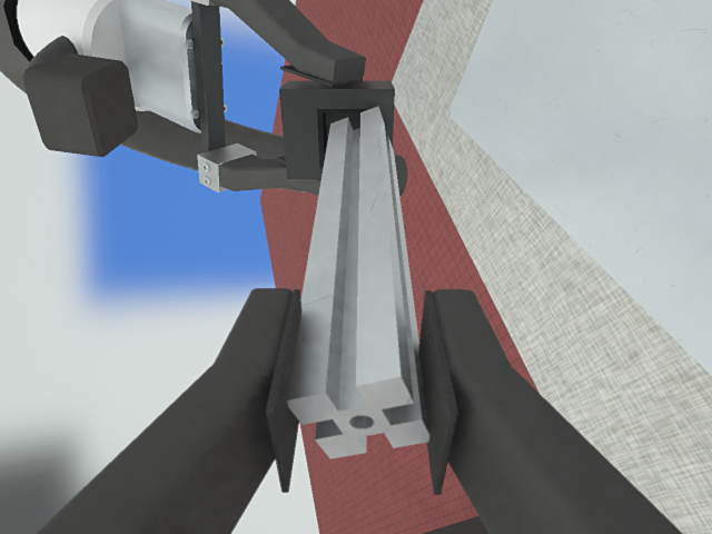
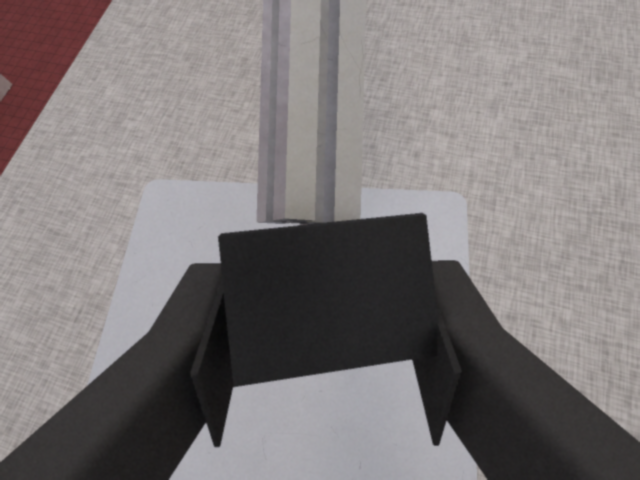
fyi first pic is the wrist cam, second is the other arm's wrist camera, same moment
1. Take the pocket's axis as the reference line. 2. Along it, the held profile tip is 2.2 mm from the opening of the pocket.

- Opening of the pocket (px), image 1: (348, 140)
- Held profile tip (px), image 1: (362, 138)
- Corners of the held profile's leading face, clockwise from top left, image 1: (330, 123), (378, 106), (393, 152), (348, 167)
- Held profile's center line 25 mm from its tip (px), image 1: (362, 165)
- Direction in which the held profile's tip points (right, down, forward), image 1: [0.01, -0.62, 0.78]
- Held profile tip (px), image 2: (306, 222)
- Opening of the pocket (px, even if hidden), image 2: (315, 229)
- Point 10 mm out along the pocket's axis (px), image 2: (310, 188)
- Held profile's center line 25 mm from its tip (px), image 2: (308, 126)
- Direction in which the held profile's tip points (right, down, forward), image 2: [-0.03, 1.00, -0.02]
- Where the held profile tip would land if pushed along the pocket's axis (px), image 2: (307, 231)
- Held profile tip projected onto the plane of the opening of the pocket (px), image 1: (362, 136)

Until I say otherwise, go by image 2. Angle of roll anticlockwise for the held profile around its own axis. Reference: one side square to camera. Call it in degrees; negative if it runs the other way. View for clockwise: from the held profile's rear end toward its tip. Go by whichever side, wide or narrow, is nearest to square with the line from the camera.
25

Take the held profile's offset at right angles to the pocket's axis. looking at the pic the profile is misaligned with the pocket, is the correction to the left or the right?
to the right

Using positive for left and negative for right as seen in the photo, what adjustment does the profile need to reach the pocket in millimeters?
-2 mm

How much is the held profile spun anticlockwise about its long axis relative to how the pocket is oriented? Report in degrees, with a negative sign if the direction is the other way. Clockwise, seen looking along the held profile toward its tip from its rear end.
20

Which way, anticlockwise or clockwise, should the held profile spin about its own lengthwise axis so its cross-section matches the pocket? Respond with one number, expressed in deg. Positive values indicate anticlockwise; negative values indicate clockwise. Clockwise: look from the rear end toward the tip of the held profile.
-20

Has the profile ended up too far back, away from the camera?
Yes

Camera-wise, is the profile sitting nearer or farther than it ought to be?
farther

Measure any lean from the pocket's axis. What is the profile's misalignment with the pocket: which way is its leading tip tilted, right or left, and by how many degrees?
Left, 8 degrees

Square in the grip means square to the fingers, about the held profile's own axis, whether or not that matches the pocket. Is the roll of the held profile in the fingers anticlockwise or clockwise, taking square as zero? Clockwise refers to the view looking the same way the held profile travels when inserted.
Anticlockwise

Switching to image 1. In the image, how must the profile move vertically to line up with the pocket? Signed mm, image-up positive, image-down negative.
-1 mm

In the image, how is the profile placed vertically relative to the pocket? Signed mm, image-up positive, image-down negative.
+1 mm
